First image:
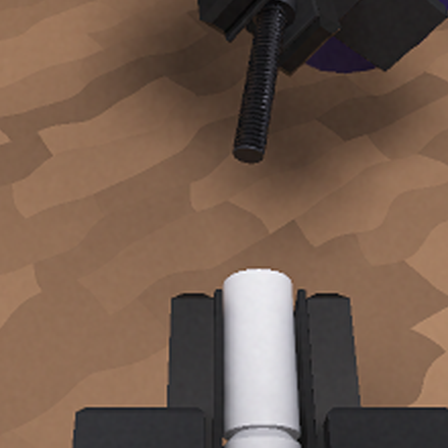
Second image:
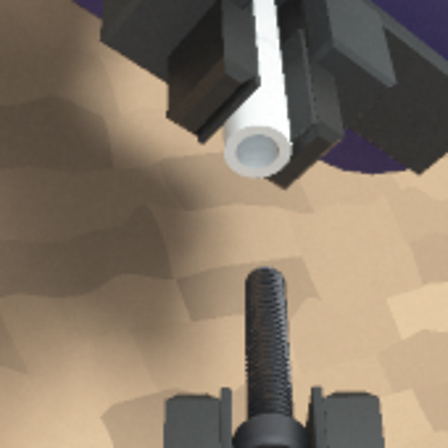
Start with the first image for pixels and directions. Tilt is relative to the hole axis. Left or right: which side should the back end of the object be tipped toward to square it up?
Left
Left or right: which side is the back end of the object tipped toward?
Right
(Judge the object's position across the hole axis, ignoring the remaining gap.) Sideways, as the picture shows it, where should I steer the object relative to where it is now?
Further right
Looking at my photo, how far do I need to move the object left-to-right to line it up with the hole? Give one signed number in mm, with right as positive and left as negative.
+1.1 mm
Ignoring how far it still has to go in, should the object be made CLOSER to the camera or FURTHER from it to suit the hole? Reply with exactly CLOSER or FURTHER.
CLOSER
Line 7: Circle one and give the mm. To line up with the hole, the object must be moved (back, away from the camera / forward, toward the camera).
Forward, toward the camera, 1.5 mm
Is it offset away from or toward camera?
Away
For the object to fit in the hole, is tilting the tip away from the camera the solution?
No
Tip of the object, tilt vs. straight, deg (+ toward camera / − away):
-7°
